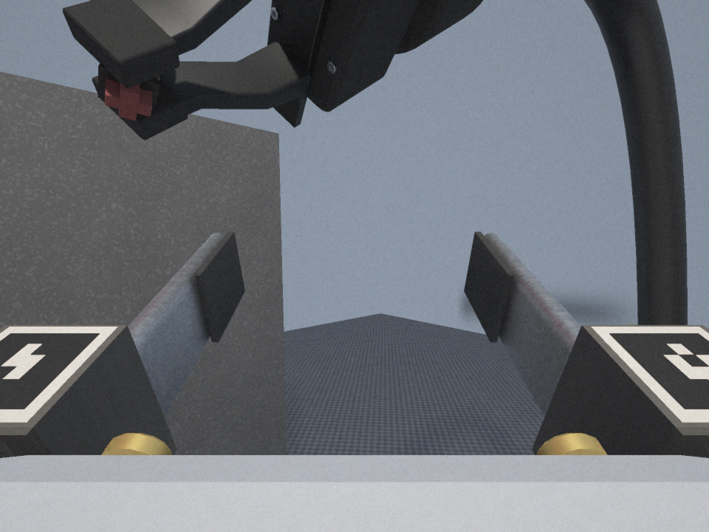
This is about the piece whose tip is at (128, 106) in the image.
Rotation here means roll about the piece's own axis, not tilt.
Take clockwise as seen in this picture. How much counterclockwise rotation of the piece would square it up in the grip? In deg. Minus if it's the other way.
16
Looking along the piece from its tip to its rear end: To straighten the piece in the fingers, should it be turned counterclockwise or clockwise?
Counterclockwise
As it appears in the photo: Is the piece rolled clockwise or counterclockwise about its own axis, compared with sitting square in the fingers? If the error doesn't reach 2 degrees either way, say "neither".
Clockwise
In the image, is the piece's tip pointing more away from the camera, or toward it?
Toward
